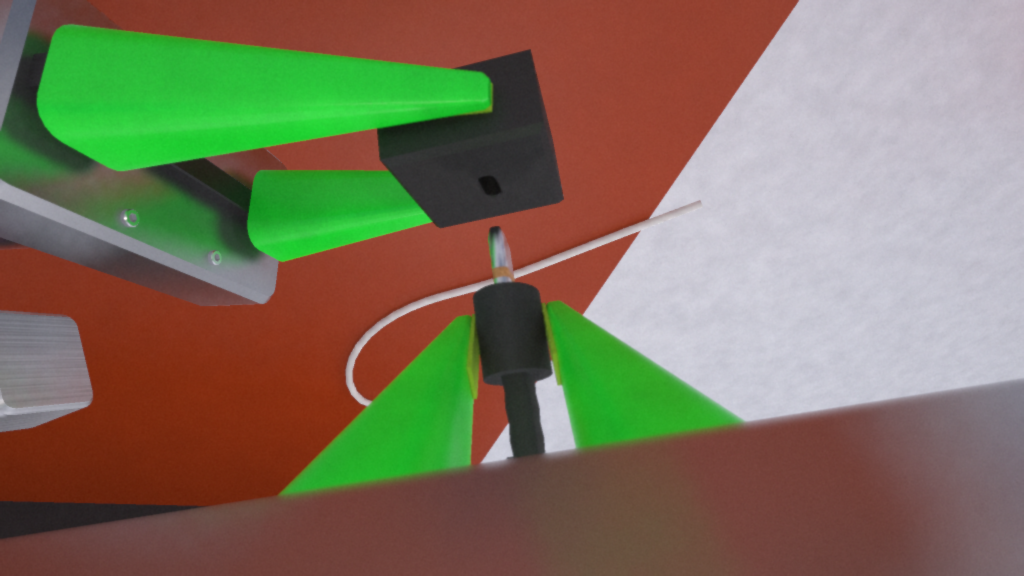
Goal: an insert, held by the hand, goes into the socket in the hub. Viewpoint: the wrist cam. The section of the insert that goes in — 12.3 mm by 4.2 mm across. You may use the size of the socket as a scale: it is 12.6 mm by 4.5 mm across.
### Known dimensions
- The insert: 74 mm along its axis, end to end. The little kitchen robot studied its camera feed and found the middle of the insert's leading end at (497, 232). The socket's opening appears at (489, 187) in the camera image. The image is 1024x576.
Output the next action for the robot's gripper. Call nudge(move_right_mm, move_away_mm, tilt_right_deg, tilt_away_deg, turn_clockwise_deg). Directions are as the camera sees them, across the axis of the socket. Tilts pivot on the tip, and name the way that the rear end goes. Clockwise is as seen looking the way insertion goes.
nudge(-0.2, 0.0, 0, 0, 0)

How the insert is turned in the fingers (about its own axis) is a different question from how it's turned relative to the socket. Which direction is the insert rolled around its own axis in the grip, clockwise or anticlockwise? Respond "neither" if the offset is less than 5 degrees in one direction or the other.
anticlockwise

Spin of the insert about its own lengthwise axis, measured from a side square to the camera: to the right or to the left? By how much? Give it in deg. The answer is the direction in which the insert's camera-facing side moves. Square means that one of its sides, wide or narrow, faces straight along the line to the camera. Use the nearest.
9 degrees left
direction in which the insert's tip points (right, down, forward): [-0.15, -0.94, 0.29]
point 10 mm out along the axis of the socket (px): (494, 219)
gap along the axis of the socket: 13.7 mm
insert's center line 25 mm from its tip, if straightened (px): (510, 321)
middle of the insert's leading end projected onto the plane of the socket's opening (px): (490, 186)
